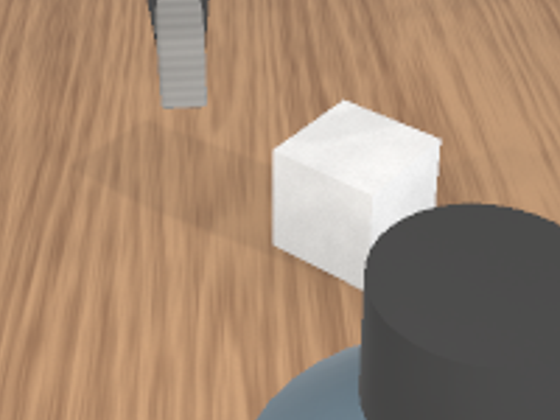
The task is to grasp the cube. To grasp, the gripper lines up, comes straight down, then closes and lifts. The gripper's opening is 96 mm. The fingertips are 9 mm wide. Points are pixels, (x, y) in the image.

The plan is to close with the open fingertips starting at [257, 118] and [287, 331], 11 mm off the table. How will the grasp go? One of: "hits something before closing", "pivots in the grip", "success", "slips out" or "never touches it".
slips out
